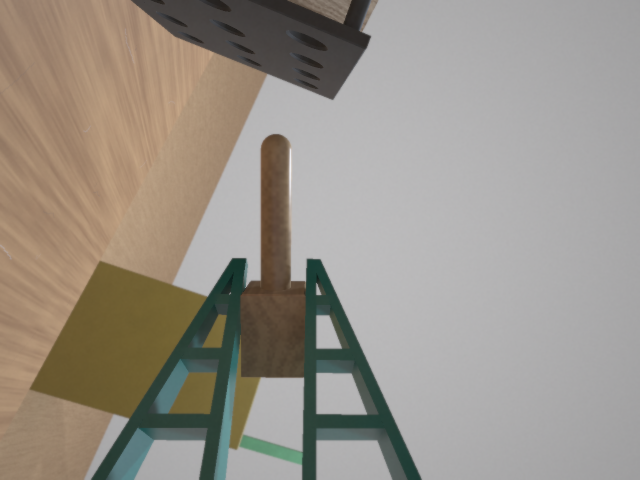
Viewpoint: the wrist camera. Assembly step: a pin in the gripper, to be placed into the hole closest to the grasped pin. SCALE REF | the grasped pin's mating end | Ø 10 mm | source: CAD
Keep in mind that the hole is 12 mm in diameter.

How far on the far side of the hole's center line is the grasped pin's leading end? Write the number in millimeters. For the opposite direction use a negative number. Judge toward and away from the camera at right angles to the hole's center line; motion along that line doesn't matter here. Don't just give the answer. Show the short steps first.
Tip at [276, 134], hole at [306, 40]
Gap along the axis ≈ 28.7 mm
Pushed straight in, it lands at [307, 43]
Its miss has a component of 2.5 px further from the camera
Scale that way ≈ 0.74 px/mm
Offset = 2.5 / 0.74 = 3.4 mm
Answer: 3.4
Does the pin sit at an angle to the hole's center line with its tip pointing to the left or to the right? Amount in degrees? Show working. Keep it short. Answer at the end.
Tip at [276, 134]
50 mm back along its center line: [275, 287]
If it were straight, that would be at [228, 274]
The difference has a component of 48.2 px to the right
At about 2.97 px/mm, that's 48.2 / 2.97 = 16.2 mm
Its tail end leans asin(16.2 / 50) = 19° that way, so its tip points to the left
Answer: 19° left
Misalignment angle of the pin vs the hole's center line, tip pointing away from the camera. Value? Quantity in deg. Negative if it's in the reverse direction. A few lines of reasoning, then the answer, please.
If it were straight, the pin would be seen about 90° from end-on
It's seen about 83° from end-on
Its tail end leans 90 - 83 = 7° nearer to the camera, so its tip points further from the camera
Answer: 7
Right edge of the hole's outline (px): [325, 48]
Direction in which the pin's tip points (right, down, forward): [0.02, -0.99, -0.12]
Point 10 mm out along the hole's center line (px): [295, 74]
